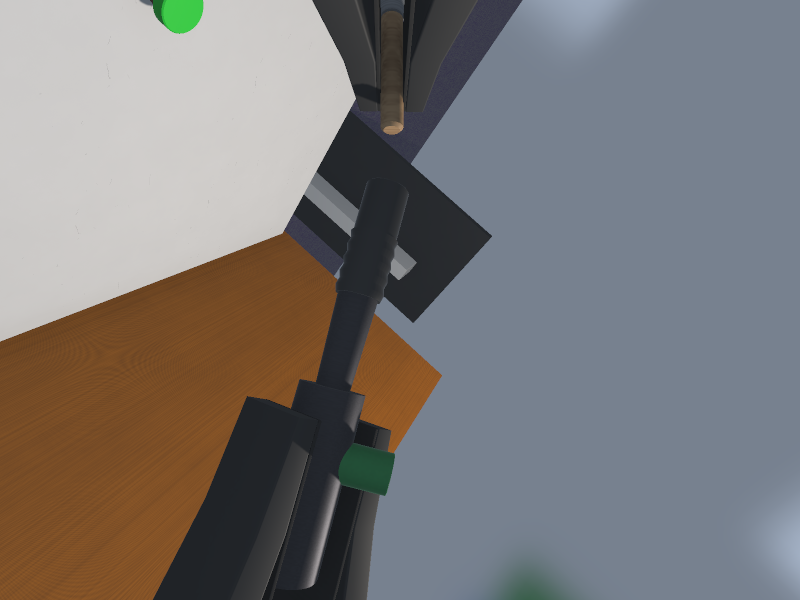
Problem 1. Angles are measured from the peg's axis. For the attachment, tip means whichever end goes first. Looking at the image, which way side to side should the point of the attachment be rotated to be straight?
Left

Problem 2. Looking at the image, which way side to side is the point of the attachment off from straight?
Right

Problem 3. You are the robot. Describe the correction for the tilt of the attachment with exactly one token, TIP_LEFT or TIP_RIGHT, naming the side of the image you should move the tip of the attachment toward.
TIP_LEFT

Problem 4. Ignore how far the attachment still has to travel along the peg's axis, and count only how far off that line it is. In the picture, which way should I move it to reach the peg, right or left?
right

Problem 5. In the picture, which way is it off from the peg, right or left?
left

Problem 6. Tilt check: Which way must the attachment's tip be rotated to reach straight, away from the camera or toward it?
The tip must be rotated 3.1° toward the camera.

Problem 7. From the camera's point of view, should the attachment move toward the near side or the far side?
Toward the near side.
